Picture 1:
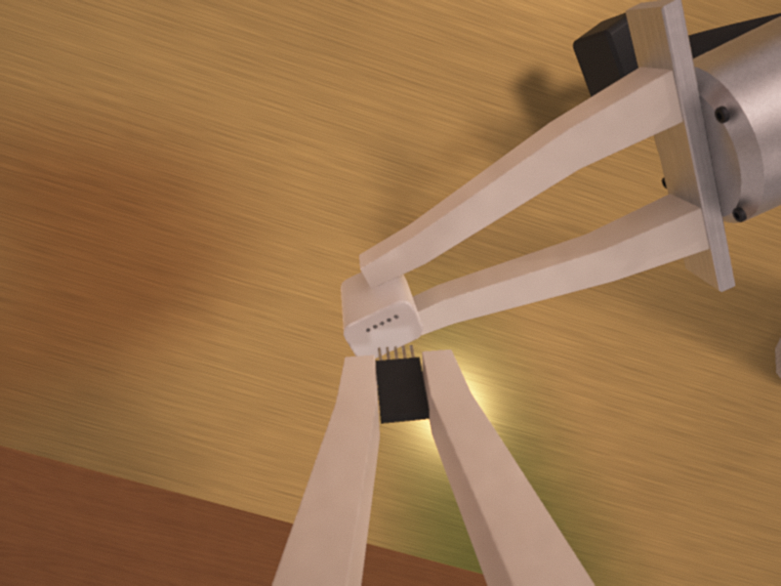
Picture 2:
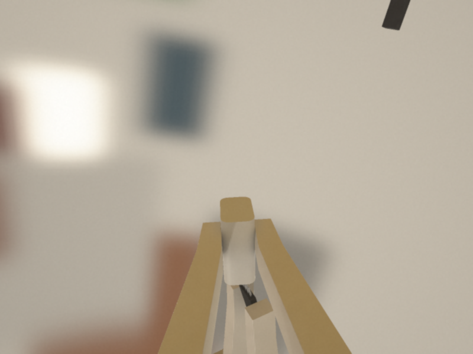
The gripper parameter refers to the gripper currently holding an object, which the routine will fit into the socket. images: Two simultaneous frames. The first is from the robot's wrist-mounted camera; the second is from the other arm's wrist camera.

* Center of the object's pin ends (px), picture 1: (395, 347)
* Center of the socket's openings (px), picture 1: (382, 323)
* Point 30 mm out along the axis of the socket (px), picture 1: (392, 374)
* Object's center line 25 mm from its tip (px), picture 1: (404, 409)
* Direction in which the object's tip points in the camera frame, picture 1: [-0.10, -0.62, 0.78]
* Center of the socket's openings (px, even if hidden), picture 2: (232, 270)
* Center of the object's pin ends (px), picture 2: (244, 282)
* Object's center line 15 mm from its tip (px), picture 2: (249, 299)
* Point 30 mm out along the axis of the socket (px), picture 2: (234, 312)
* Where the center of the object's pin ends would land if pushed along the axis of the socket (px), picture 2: (243, 271)
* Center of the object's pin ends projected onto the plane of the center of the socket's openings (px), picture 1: (392, 335)
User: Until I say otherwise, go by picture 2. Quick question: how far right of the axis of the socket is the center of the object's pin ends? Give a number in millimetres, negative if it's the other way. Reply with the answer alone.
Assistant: 5.8
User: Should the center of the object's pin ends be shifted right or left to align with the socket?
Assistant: Left
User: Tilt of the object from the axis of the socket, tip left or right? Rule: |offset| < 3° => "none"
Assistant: Left
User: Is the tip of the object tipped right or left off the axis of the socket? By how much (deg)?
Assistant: Left, 11°
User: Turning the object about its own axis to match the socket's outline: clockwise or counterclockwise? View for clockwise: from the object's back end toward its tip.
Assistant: Counterclockwise
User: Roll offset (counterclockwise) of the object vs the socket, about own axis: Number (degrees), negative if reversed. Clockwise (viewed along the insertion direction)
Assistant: -23
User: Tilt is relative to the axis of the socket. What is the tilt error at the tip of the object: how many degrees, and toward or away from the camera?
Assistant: 7° toward the camera
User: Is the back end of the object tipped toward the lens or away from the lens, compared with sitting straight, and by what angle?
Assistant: Away from the lens, 7°
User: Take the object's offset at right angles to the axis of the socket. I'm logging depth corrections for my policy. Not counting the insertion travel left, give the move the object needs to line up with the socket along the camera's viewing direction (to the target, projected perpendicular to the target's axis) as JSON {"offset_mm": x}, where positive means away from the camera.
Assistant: {"offset_mm": 0.9}
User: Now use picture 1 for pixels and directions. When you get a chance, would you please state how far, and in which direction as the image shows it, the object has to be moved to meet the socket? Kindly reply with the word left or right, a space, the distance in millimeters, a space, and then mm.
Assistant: left 2.5 mm
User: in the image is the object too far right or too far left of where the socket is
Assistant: too far right
